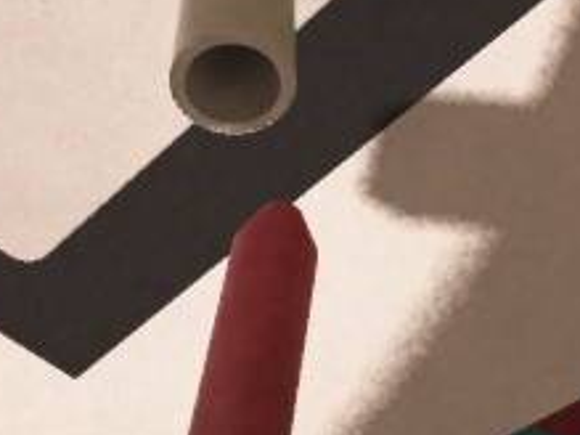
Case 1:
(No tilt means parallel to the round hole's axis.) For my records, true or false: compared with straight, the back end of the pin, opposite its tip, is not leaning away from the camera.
False

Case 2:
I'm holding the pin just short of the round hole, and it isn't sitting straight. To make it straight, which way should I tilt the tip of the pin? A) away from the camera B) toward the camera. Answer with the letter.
A

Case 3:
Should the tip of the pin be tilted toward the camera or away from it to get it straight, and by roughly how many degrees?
Away from the camera, 2°

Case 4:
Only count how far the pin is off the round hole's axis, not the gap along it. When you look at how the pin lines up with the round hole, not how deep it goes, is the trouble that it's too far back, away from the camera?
Yes

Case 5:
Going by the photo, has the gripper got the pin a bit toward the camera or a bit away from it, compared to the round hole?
A bit away from the camera, 3.3 mm.

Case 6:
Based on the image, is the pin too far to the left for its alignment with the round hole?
No

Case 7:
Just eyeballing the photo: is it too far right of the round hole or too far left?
It's too far right.

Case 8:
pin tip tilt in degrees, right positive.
7
